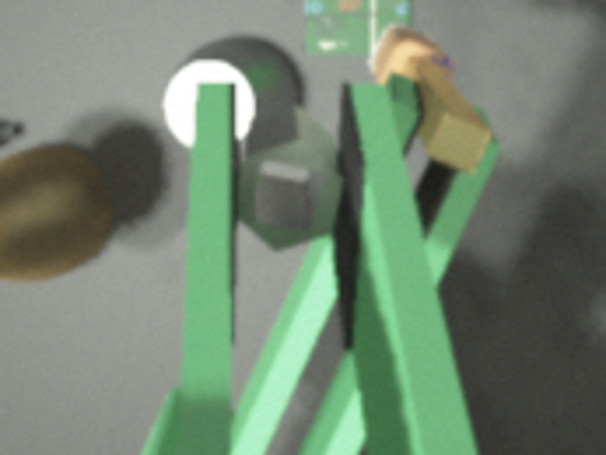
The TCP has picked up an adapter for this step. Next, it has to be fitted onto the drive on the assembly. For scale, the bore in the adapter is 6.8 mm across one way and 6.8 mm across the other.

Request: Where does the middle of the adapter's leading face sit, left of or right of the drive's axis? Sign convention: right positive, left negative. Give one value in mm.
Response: -22.0
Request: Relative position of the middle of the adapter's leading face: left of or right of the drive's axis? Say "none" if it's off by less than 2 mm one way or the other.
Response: Left
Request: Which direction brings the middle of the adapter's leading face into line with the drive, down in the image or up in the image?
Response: Up
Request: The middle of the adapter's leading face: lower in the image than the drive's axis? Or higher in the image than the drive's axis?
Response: Lower
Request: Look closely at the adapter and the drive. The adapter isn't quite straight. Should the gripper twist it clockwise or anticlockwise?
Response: clockwise
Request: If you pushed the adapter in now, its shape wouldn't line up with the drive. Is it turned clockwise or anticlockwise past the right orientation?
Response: It's turned anticlockwise past it.
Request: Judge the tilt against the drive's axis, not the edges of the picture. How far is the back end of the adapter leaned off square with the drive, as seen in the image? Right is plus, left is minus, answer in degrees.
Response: 2°
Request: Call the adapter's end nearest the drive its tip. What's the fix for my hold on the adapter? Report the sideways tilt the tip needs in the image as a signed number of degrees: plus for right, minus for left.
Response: 2°
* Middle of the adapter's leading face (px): (285, 151)
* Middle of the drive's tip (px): (459, 143)
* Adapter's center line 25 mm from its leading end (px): (287, 195)
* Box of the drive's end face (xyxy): [430, 114, 488, 172]
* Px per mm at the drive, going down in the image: 7.8
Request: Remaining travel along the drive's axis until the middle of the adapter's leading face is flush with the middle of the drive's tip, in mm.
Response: Hard to tell when looking along the axis: probably 0 to 5 mm. A side view would settle it.
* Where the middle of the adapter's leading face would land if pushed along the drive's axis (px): (285, 150)
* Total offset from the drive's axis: 22.0 mm
